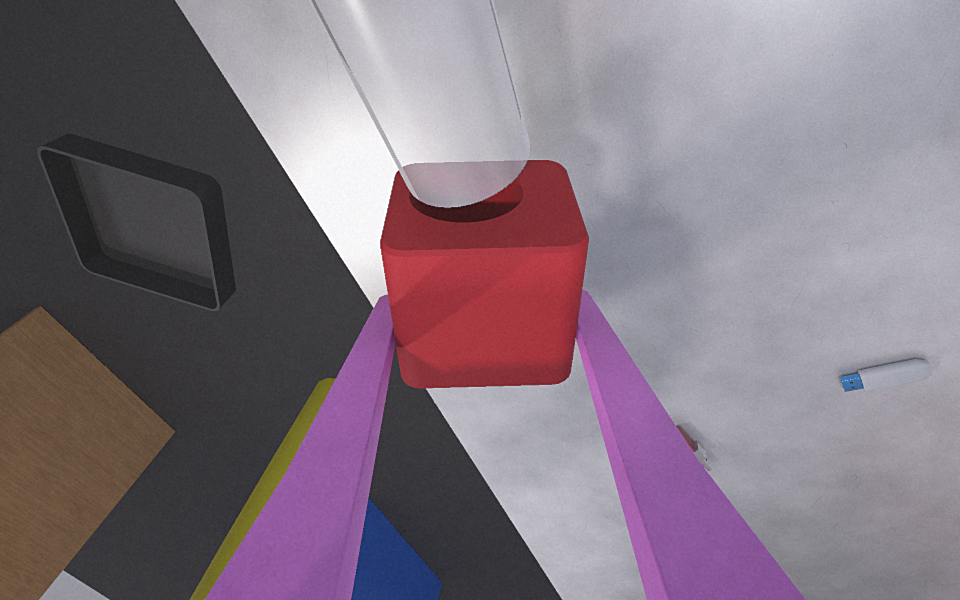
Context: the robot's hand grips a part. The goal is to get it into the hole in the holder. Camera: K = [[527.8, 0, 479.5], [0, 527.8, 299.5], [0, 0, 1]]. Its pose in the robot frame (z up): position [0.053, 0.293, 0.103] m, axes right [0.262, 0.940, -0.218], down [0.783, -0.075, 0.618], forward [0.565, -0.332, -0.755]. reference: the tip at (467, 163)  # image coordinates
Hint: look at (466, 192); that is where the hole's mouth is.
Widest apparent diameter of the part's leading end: 116 px
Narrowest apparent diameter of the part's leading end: 72 px
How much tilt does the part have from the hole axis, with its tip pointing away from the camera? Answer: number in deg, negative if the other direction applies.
14
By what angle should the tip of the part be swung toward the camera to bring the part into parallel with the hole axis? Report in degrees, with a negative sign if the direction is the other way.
14
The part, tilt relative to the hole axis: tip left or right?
Right
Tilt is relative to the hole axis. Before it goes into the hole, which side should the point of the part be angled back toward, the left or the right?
It should be angled back toward the left.
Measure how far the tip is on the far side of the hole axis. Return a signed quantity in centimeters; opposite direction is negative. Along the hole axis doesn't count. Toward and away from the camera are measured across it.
-1.2
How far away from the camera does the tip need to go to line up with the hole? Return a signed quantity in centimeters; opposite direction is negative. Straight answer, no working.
1.2
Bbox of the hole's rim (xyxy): [409, 167, 523, 222]
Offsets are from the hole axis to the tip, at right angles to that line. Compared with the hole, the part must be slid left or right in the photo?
Left
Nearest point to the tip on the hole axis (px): (464, 141)
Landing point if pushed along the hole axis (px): (469, 217)
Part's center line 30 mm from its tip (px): (415, 28)
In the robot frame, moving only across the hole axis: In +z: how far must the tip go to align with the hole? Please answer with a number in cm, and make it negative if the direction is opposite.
-1.1
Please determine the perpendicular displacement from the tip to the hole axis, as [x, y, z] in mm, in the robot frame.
[-1.0, -3.4, -11.3]
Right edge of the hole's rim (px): (522, 190)
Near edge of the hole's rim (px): (467, 222)
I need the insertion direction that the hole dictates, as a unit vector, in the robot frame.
[0.97, -0.25, -0.01]
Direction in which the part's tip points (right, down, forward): [0.28, 0.56, 0.78]
